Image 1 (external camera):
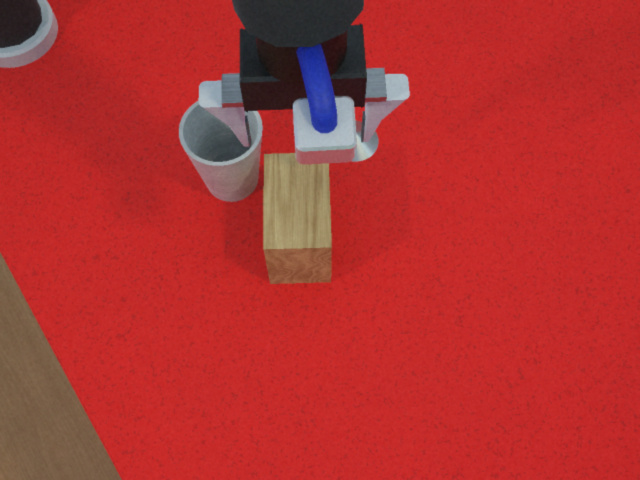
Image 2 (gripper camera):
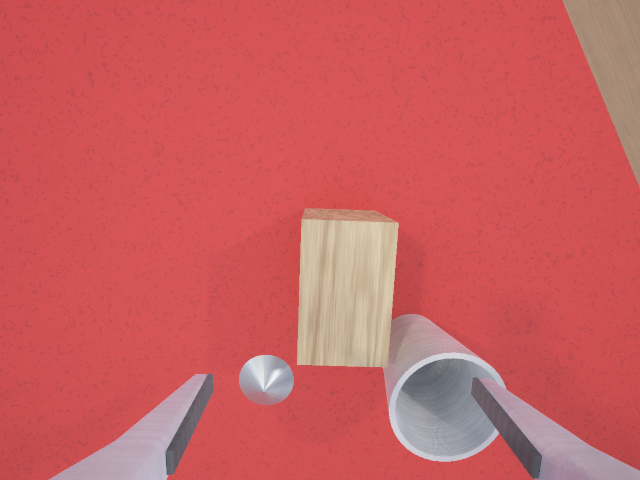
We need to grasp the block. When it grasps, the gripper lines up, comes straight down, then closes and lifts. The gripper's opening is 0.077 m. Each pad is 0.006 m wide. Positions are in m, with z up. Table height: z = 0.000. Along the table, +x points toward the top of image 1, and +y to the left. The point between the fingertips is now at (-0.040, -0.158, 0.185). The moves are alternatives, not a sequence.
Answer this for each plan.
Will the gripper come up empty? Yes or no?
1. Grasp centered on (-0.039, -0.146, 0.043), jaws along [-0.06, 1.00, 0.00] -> No
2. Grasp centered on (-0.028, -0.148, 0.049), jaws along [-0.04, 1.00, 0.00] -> No
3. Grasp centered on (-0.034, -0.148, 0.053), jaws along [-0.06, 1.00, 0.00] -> No
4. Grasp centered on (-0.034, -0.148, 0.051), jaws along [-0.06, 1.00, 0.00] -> No
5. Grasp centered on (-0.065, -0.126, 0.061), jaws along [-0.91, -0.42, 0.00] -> Yes
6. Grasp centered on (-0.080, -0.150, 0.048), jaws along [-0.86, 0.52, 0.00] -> Yes
